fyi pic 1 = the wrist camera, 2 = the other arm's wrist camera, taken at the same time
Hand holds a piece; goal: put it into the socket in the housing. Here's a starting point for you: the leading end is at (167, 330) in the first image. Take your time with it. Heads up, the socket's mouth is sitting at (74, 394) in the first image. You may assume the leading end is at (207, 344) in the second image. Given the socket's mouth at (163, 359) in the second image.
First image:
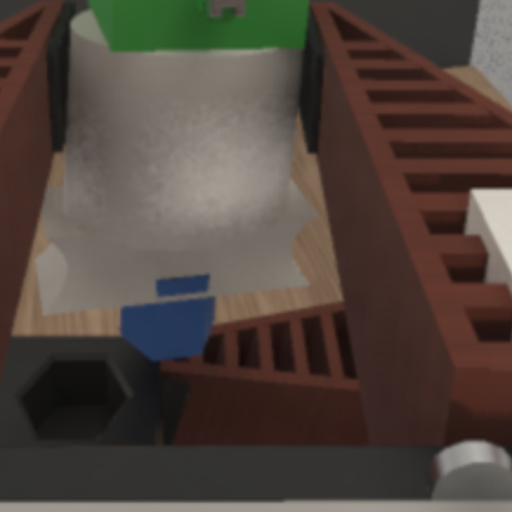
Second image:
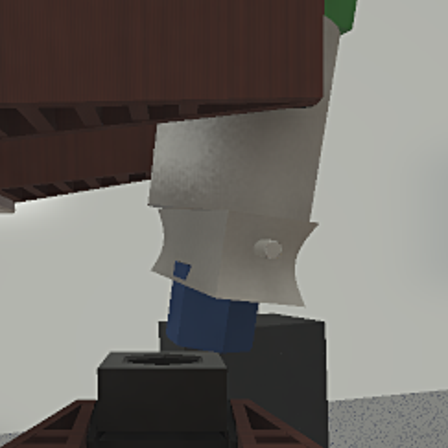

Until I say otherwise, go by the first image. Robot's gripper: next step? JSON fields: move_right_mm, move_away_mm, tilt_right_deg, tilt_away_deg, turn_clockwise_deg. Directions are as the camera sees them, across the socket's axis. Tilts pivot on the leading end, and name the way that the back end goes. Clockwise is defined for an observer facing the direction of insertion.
{"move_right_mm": -13.5, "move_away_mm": -5.8, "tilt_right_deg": -5, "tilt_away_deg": -7, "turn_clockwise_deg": 15}

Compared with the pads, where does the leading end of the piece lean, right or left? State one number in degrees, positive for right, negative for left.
-4
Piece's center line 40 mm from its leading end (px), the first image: (187, 70)
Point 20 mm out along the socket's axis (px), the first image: (67, 277)
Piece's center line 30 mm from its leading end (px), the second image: (234, 152)
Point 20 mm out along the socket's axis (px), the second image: (162, 247)
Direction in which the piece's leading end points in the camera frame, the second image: [-0.13, 0.98, 0.18]
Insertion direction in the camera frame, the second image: [0.00, 0.99, 0.12]
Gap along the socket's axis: 4.1 mm
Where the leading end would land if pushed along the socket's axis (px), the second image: (207, 369)
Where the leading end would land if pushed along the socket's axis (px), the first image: (167, 352)

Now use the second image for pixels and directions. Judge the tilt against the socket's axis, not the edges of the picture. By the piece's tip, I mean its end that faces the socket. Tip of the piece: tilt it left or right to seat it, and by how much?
Right by 7°
